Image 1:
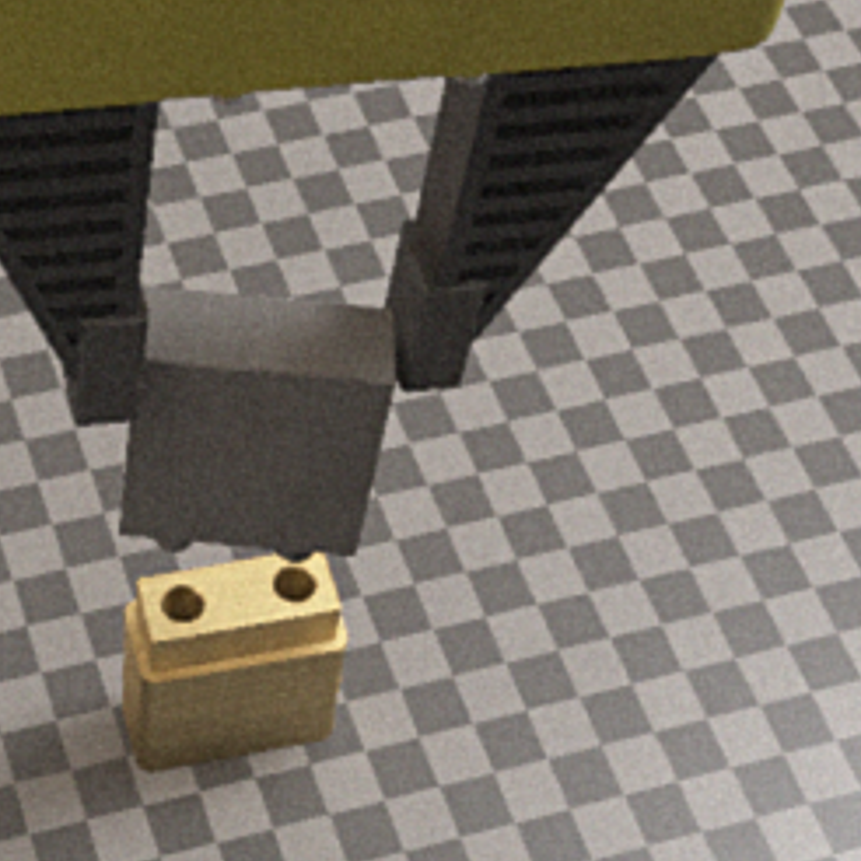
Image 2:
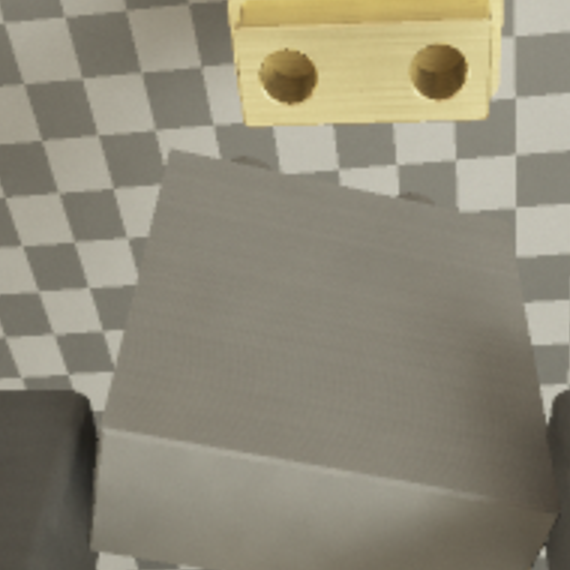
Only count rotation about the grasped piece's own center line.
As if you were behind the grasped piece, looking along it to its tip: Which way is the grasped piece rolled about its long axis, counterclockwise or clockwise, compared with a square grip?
Clockwise
